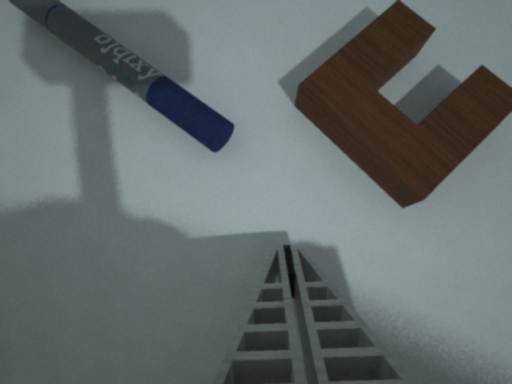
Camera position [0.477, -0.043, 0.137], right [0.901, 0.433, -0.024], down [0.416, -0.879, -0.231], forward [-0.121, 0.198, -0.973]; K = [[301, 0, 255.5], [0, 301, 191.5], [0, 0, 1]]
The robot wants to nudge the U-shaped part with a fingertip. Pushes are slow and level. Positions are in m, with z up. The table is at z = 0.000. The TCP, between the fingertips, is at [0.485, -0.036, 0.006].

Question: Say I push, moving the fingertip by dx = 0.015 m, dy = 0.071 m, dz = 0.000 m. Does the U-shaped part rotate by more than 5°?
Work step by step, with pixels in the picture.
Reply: The push goes from [286, 256] to [378, 129].
In the picture, it goes mostly up.
The center of mass is at [395, 107]. Projected to the push's height, it's at [392, 110].
The push's line passes through the center of mass.
Pushing up, through the center of mass, slides it with almost no turn.
Answer: No.

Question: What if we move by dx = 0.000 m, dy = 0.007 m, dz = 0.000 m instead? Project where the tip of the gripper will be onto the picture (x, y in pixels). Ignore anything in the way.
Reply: [293, 240]

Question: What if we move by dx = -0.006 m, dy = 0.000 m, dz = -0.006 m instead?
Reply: [273, 250]
